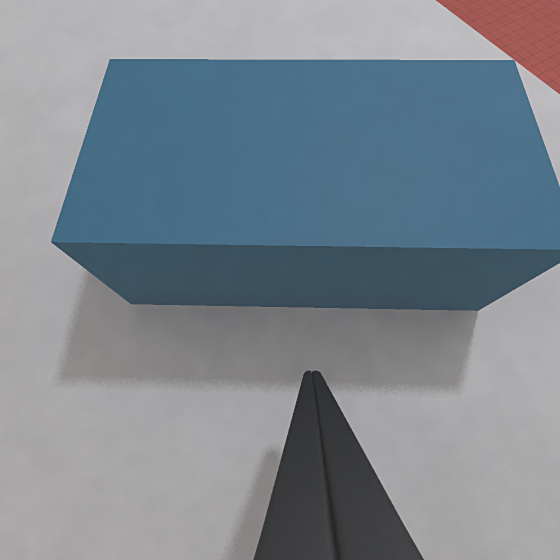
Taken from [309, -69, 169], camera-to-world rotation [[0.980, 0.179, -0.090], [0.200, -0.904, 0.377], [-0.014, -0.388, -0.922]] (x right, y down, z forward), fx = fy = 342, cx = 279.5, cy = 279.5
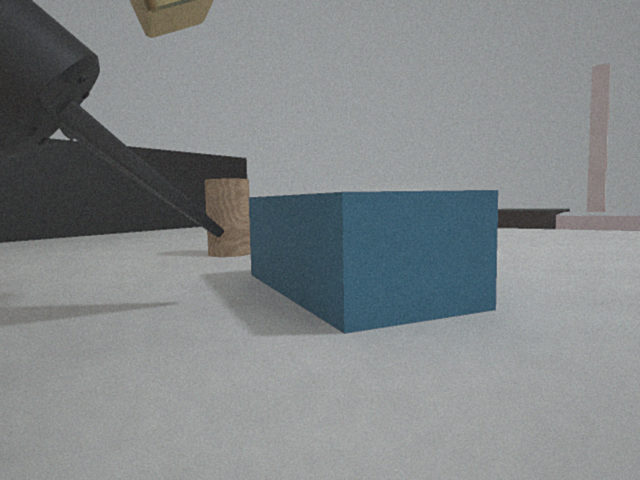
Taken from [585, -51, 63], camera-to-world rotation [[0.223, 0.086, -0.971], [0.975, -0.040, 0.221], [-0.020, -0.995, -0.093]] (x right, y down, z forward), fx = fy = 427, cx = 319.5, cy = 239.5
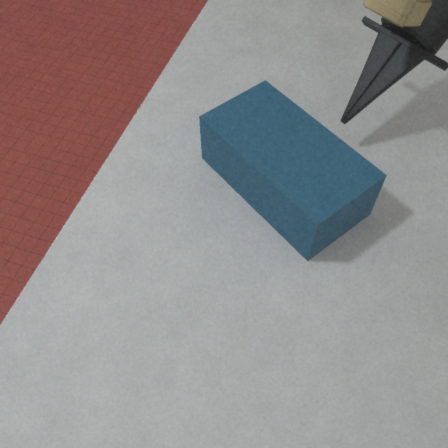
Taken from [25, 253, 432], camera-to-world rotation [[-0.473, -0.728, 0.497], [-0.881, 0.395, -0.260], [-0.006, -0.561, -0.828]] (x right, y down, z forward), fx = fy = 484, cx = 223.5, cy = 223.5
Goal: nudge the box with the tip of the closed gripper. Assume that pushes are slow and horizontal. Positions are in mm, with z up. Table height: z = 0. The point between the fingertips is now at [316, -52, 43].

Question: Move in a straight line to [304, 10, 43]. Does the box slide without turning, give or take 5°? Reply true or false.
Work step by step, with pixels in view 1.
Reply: The push goes from [311, 375] to [308, 223].
In view 1, it goes mostly up.
The center of mass is at [305, 192]. Projected to the push's height, it's at [307, 179].
The push's line passes through the center of mass.
Pushing up, through the center of mass, slides it with almost no turn.
Answer: true

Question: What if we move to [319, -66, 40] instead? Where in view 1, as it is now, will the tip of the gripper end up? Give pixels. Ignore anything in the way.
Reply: [313, 420]
